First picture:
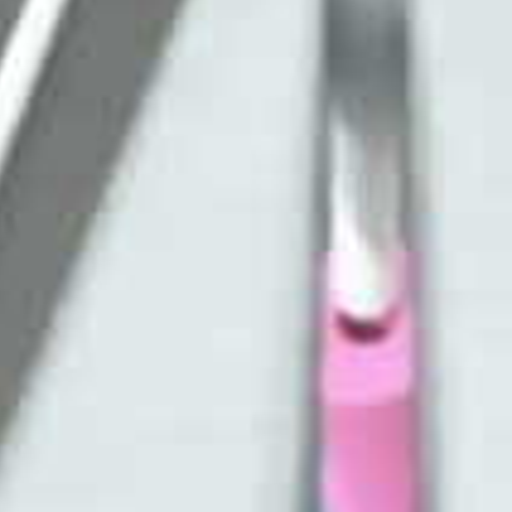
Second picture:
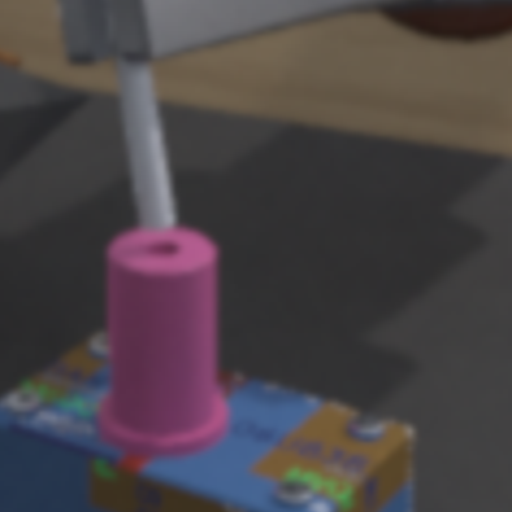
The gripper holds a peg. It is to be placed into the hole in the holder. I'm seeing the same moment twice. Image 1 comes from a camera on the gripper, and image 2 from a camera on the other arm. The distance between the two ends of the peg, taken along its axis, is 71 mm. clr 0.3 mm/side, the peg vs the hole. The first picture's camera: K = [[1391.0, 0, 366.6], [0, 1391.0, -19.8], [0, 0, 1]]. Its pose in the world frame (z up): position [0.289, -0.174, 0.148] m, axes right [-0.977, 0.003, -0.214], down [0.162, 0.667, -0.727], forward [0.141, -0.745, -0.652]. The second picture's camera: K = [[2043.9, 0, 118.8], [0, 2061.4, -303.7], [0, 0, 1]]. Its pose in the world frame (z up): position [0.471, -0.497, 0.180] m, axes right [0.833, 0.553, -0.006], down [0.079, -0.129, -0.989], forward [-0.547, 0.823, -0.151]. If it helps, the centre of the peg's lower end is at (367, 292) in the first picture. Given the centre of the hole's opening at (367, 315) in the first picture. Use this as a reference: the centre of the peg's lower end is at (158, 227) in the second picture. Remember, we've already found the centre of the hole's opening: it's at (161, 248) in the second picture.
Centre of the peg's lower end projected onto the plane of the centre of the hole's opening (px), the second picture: (158, 247)
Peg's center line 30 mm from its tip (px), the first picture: (367, 52)
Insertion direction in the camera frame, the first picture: [0.21, 0.73, 0.65]
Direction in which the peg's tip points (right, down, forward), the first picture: [0.00, 0.71, 0.70]
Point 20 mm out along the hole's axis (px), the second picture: (161, 123)
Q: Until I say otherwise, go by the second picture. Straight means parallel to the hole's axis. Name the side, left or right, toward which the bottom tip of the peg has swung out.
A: right
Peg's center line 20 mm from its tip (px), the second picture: (137, 98)
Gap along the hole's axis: 3.2 mm
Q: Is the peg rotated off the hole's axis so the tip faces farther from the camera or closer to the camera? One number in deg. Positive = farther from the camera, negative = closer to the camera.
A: -9
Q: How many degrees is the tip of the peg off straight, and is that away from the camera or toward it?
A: 9°, toward the camera
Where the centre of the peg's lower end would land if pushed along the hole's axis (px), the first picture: (375, 314)
